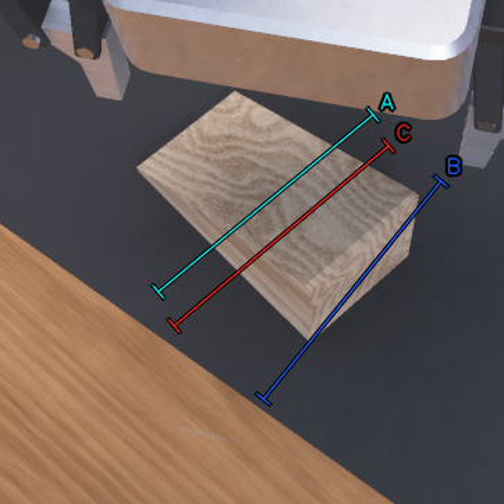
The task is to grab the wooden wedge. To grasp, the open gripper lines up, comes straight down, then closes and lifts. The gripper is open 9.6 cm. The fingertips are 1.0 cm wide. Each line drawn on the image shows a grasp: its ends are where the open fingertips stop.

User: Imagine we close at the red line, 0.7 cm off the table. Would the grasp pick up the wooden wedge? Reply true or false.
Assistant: true
